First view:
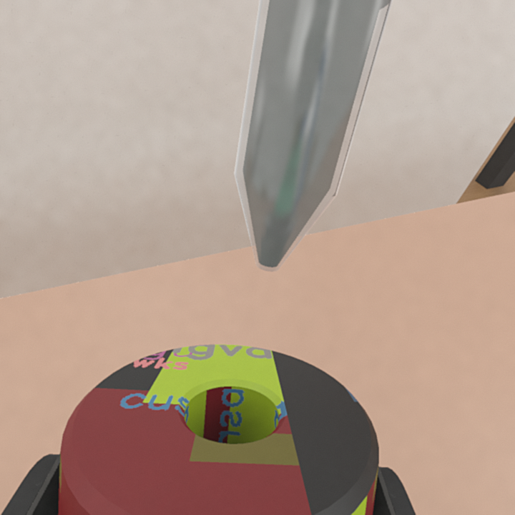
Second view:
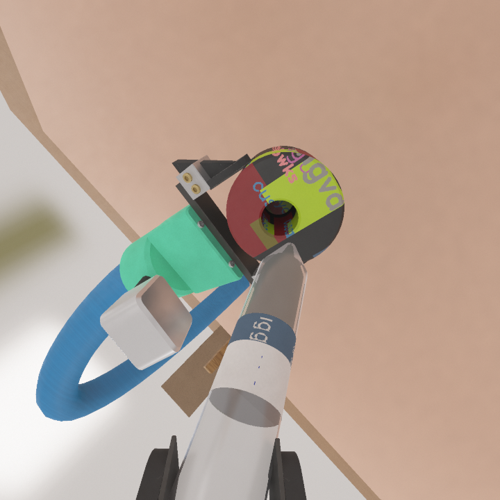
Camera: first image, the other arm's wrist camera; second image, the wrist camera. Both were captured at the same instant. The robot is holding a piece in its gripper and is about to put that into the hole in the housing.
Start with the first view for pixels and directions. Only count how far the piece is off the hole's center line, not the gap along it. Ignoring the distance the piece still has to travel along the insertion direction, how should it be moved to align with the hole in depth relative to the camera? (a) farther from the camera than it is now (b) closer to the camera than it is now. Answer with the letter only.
b

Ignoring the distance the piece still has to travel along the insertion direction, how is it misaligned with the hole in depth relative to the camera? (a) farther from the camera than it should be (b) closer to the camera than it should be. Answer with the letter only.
a

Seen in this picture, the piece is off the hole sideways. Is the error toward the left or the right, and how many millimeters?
Toward the right, 4.8 mm

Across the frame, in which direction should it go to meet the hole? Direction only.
left

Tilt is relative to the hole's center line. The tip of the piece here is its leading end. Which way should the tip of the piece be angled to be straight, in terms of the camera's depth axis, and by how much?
Toward the camera, 17.7°

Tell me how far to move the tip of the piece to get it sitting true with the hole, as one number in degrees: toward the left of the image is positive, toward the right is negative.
-5.8°
